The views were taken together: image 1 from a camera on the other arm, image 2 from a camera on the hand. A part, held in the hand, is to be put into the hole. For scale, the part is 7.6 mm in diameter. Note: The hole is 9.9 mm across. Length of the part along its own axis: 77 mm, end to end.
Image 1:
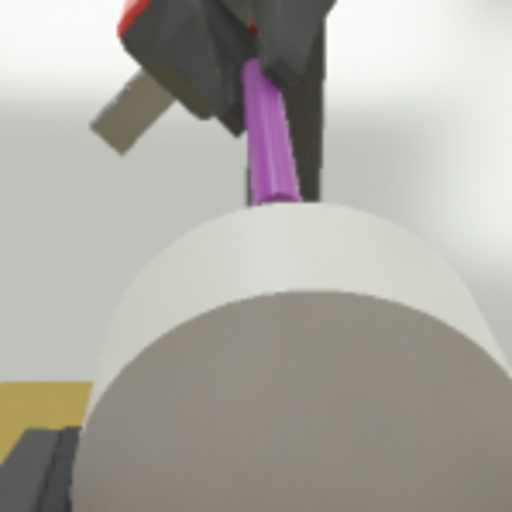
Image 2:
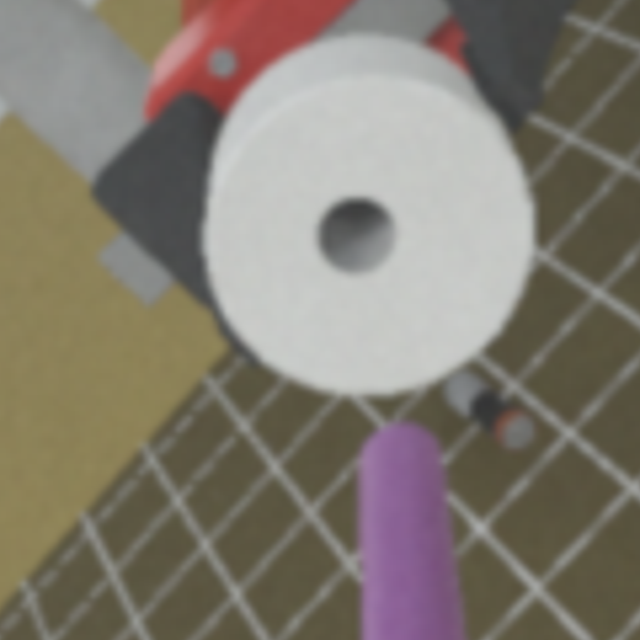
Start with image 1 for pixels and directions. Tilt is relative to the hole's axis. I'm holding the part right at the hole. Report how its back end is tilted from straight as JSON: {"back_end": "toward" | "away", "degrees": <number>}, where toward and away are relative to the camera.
{"back_end": "toward", "degrees": 5.1}

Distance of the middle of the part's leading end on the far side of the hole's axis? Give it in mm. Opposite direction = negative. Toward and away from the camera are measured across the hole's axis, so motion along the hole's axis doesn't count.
3.0

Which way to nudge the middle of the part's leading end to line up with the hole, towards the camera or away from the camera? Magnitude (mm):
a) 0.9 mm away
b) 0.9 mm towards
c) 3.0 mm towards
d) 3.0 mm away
c
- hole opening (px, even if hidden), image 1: [297, 368]
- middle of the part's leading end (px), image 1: [278, 215]
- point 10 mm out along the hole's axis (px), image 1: [292, 328]
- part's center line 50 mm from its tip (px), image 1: [265, 113]
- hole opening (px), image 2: [356, 235]
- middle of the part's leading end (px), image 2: [401, 462]
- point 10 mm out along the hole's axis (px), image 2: [360, 262]
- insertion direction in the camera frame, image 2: [-0.01, -0.52, 0.86]
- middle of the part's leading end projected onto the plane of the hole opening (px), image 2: [369, 255]
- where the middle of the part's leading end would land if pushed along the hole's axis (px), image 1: [300, 392]

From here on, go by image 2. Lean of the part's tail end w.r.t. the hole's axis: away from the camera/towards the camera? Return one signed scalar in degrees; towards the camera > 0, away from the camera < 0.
4.8

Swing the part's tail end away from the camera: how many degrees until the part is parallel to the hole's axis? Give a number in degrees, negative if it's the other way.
4.8

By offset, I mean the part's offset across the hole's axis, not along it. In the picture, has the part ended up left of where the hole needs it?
No

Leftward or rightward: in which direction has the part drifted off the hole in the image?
Rightward

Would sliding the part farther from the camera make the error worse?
Yes

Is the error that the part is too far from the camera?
Yes
